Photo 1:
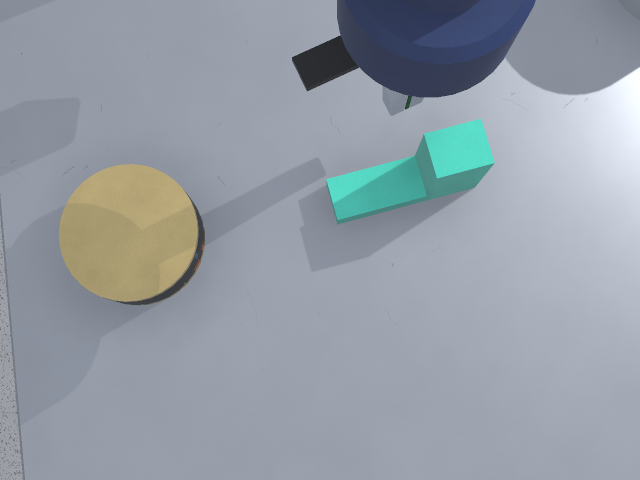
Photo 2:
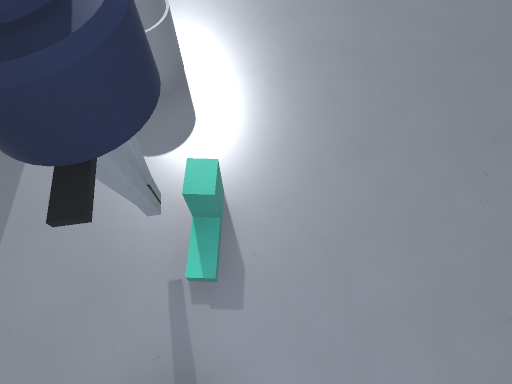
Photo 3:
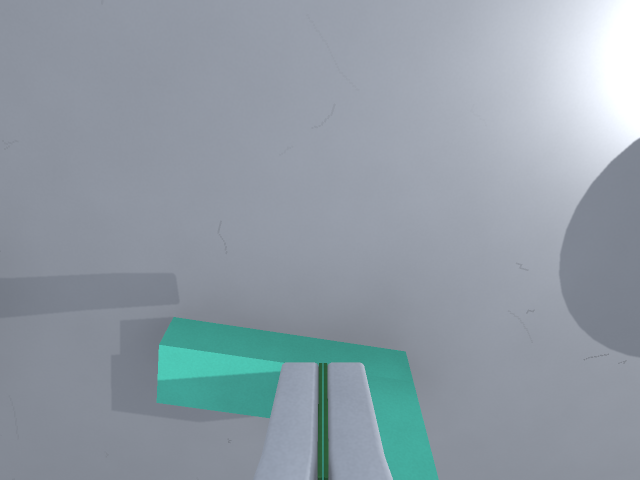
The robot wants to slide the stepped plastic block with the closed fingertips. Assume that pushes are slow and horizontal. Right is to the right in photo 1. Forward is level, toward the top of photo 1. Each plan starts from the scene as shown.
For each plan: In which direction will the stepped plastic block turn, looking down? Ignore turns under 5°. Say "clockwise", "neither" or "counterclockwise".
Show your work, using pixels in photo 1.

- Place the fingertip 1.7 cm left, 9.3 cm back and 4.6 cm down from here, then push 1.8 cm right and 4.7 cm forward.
Center of mass: [427, 171]
Path: [371, 263] to [399, 190]
Looking along the push, its line passes 1.2 cm left of the center of mass.
Pushing on the left turns it clockwise.
Answer: clockwise

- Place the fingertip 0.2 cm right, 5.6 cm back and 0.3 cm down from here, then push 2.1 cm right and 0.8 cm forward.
Center of mass: [427, 171]
Path: [407, 192] to [443, 178]
Looking along the push, its line passes 1.2 cm right of the center of mass.
Pushing on the right turns it counterclockwise.
Answer: counterclockwise
